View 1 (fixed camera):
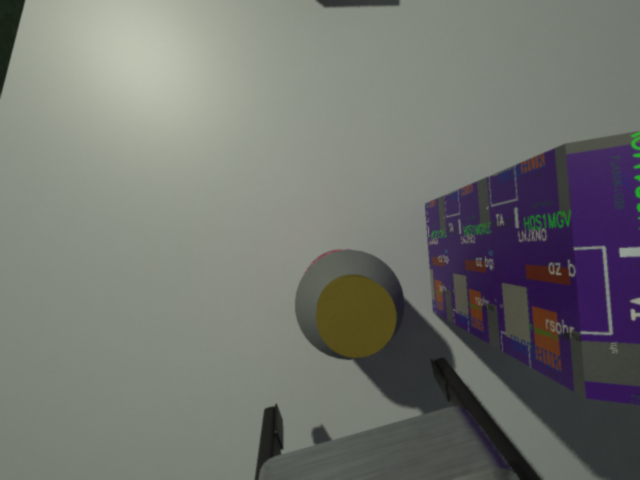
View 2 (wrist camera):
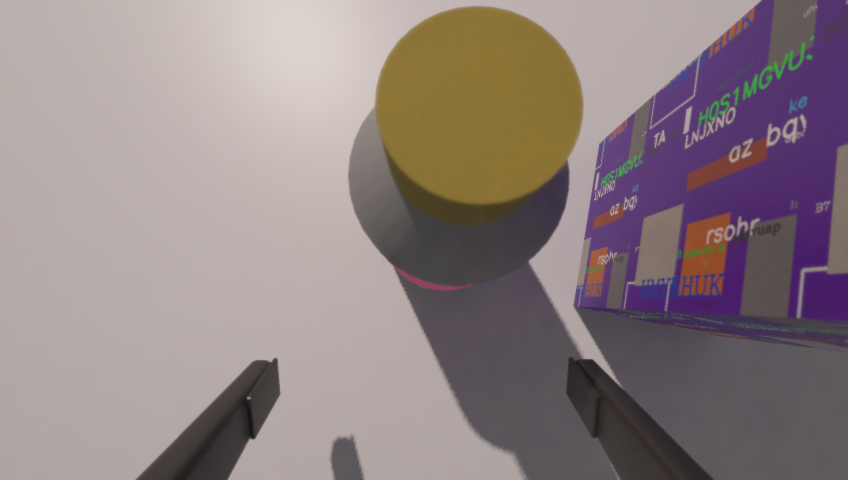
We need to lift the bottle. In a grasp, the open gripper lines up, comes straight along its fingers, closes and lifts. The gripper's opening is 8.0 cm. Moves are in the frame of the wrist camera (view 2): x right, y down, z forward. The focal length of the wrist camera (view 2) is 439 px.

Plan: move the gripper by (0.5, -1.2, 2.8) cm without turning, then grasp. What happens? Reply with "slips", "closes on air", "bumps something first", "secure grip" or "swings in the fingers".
closes on air

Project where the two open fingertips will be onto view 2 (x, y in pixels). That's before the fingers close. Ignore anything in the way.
(320, 315) and (554, 314)

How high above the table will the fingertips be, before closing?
1.7 cm
